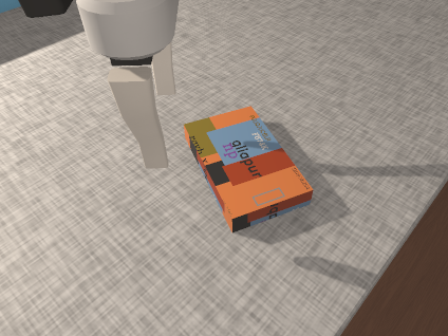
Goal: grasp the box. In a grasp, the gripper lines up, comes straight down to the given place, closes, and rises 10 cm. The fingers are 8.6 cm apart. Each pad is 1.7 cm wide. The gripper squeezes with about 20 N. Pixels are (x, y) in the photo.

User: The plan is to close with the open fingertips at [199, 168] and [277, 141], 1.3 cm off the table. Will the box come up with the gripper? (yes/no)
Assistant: yes
